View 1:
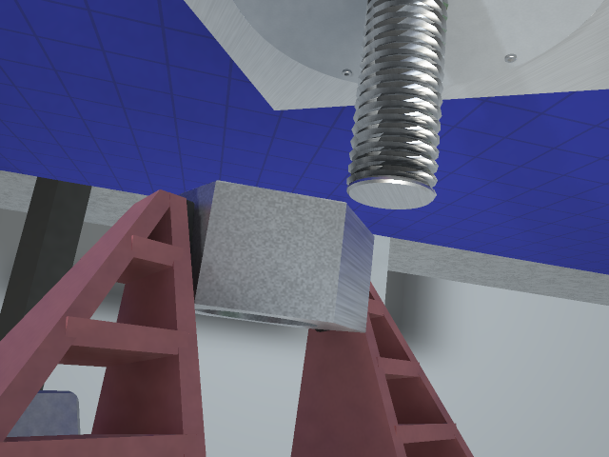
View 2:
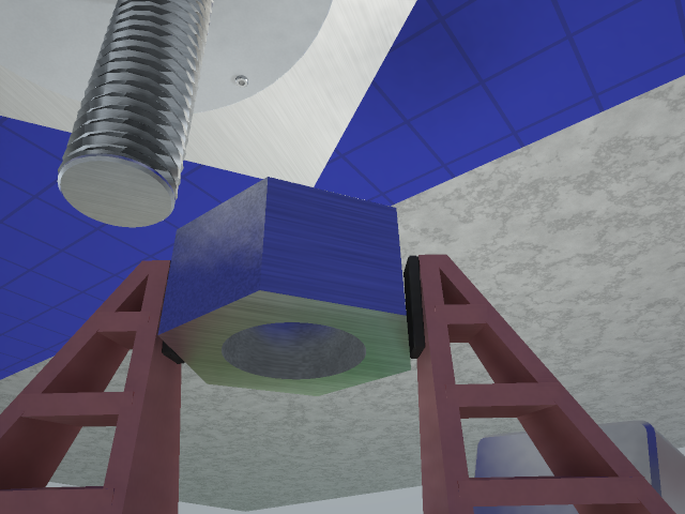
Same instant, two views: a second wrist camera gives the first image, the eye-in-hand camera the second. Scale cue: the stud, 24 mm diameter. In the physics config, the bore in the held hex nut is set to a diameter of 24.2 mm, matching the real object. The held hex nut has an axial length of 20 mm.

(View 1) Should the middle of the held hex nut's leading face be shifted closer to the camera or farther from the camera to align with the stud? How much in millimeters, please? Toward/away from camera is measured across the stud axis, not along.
farther, 27.3 mm

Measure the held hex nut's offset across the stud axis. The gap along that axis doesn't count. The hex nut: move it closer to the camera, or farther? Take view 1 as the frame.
Farther

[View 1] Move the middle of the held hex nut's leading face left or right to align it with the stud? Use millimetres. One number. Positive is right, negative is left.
26.7

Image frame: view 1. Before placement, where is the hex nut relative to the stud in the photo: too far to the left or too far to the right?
It's too far to the left.

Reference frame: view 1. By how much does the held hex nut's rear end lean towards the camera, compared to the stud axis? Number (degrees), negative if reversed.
0
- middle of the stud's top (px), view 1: [389, 197]
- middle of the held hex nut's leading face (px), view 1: [271, 218]
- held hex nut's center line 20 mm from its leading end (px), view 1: [256, 316]
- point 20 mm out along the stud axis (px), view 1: [383, 271]
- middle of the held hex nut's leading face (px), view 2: [297, 252]
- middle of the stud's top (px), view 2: [117, 196]
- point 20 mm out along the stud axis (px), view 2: [95, 279]
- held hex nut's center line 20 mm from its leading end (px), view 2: [294, 351]
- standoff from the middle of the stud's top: 16.4 mm
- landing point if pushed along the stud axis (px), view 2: [299, 185]
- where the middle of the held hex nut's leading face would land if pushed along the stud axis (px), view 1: [281, 144]

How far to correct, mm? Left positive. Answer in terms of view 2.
35.7 mm

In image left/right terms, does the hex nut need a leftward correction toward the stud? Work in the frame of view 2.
Yes
